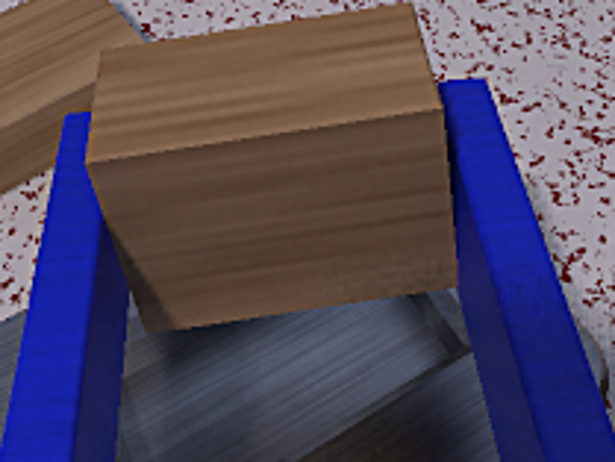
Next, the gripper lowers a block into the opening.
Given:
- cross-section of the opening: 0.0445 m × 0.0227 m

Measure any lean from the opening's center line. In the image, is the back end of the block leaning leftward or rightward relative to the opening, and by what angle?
Leftward, 5.2°
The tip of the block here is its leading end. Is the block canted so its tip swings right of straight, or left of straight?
Right
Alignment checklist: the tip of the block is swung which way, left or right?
right
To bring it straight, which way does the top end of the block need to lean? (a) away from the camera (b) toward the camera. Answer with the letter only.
a
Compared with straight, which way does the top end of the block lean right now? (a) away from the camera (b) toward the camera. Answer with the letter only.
b
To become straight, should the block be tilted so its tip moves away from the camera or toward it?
It should be tilted so its tip moves toward the camera.
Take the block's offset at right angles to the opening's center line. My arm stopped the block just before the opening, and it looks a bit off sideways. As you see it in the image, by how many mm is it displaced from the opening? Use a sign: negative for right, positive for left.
-3.3 mm
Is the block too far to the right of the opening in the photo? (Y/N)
Y
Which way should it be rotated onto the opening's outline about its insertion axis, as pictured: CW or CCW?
CCW
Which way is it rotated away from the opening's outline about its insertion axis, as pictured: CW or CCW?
CW
